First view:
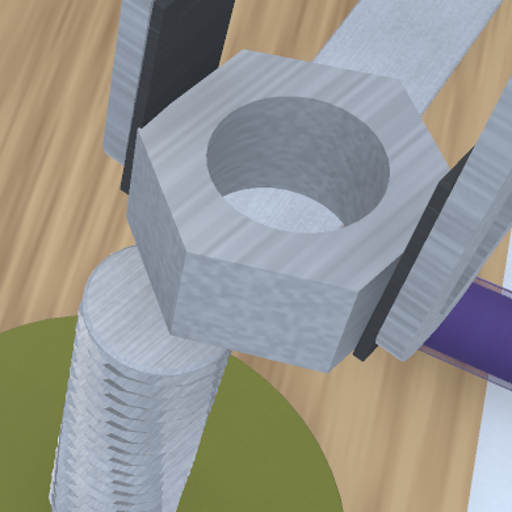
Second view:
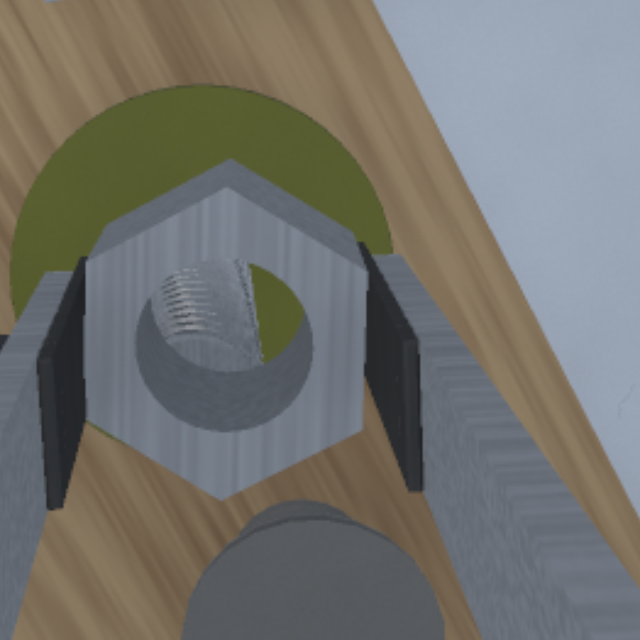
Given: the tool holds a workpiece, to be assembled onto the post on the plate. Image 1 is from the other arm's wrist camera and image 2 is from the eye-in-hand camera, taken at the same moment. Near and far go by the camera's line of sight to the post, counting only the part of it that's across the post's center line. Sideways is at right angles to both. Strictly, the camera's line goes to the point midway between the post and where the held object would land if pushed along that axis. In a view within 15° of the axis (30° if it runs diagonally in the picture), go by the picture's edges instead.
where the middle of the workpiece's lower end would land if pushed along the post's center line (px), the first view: (270, 255)
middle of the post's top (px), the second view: (194, 405)

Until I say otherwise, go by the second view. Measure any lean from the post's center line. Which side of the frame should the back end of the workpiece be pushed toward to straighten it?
Right

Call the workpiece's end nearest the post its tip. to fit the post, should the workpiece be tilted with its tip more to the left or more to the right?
left
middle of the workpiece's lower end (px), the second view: (227, 296)
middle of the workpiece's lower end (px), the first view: (272, 251)

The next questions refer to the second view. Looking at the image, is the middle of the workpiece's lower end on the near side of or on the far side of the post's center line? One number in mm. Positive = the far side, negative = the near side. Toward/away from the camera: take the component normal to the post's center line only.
-15.2

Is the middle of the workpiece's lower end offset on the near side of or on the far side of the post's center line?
near side
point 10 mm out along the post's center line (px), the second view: (193, 441)
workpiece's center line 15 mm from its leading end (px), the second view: (224, 339)
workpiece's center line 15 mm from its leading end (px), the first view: (294, 173)

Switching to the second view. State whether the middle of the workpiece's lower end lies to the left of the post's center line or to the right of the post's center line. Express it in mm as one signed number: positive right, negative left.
4.6
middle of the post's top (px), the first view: (161, 304)
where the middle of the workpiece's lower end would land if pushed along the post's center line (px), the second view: (227, 294)
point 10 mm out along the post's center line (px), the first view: (172, 258)
